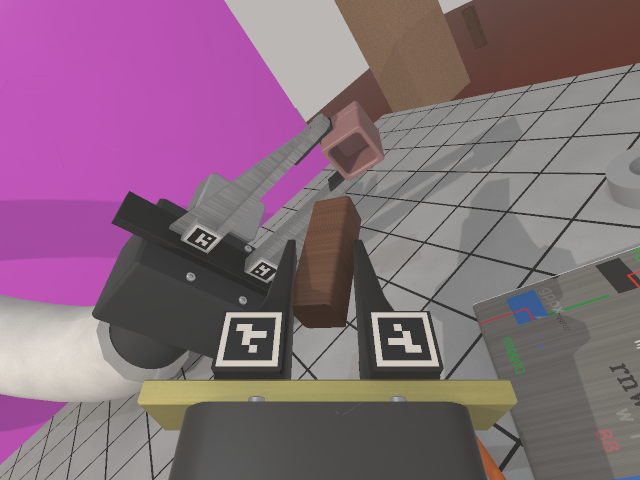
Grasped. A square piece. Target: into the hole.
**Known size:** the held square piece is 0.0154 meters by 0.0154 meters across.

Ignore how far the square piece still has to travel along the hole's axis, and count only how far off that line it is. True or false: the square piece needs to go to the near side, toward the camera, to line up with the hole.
True

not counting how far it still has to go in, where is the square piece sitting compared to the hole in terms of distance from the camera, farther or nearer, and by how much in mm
farther, 6.0 mm

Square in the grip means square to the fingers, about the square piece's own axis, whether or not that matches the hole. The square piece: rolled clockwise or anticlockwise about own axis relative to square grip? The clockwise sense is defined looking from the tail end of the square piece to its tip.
anticlockwise

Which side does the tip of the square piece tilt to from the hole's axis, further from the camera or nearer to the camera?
nearer

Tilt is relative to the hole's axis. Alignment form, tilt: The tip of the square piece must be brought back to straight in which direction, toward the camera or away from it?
The tip must be brought back 4° away from the camera.

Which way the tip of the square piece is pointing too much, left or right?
It points too much to the right.

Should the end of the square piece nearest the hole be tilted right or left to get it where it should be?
left

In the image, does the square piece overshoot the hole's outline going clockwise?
Yes.

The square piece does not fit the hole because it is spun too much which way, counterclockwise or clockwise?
clockwise
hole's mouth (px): (353, 155)
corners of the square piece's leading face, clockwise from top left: (313, 201), (349, 194), (362, 221), (328, 226)
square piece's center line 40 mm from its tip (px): (320, 298)
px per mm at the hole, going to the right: 2.3
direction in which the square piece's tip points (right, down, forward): [0.18, -0.78, 0.61]
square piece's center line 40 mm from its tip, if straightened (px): (342, 293)
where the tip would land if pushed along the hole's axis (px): (335, 168)
